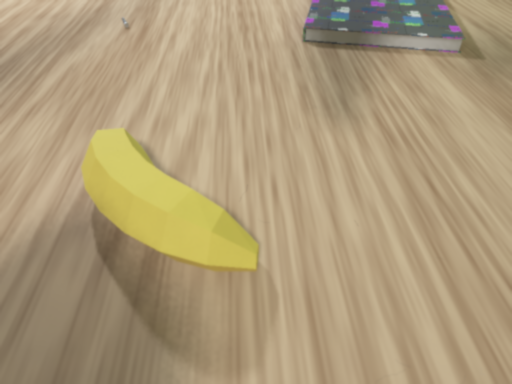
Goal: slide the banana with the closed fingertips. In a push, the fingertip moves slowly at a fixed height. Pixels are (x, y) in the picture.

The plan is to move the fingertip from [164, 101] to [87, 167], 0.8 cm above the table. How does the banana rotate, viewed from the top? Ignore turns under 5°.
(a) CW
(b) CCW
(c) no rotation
b
